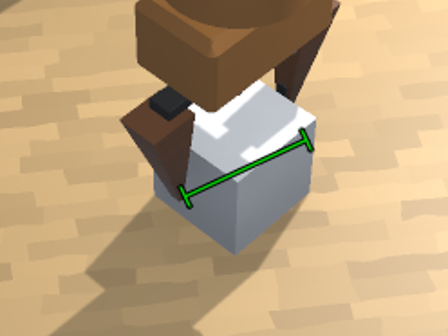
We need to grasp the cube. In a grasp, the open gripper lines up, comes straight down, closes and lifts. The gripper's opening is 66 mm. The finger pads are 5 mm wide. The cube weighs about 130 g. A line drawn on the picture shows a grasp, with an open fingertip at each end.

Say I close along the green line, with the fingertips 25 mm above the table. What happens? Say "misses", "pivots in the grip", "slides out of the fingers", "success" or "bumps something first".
success
